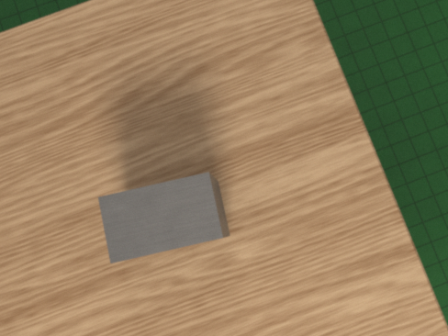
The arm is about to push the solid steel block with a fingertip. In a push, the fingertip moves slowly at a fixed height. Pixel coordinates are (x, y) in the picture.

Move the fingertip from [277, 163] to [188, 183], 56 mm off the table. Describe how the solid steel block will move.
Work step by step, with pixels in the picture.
In the picture, it goes mostly left.
The center of mass is at [169, 218]. Projected to the push's height, it's at [164, 217].
The push's line passes above the center of mass.
Pushing left, above the center of mass, turns it counterclockwise.
Answer: It slides, and turns counterclockwise by about 15° (seen from above).
